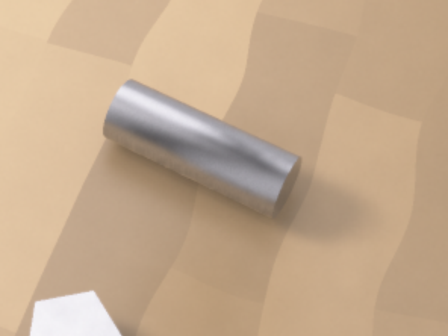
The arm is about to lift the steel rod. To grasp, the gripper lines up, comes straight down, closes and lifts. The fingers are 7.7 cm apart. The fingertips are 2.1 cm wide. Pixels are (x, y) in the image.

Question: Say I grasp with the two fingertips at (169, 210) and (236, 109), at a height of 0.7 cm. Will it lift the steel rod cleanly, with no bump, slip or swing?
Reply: Yes
